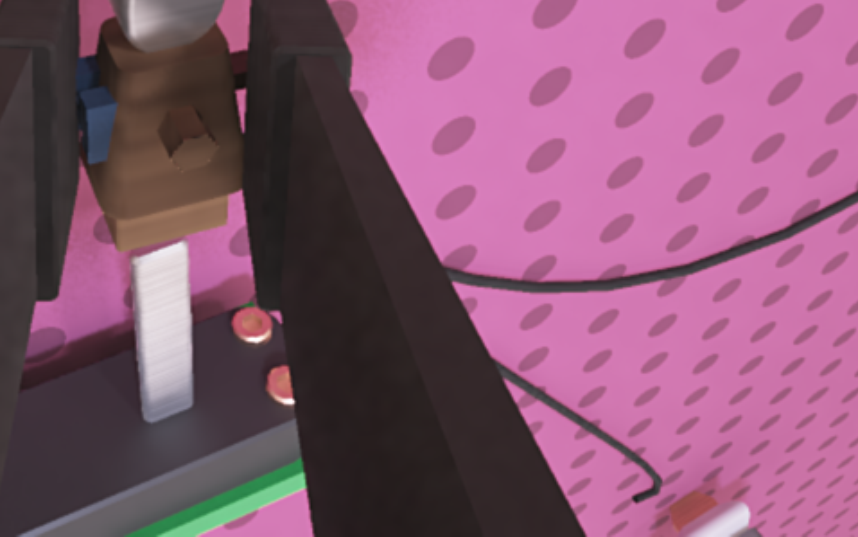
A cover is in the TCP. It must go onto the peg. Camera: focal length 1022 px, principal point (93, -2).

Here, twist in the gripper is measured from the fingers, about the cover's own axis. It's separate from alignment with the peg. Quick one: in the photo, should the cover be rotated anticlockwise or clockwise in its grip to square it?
It should be rotated clockwise in its grip.
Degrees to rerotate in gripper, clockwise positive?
+20°
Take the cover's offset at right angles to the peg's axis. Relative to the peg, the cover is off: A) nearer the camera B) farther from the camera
A
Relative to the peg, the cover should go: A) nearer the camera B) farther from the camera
B
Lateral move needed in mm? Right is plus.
-0.7 mm
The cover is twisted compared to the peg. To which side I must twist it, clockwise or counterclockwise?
Counterclockwise
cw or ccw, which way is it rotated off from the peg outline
cw
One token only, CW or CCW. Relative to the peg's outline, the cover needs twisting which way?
CCW
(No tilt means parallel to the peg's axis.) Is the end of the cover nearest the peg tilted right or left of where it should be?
left
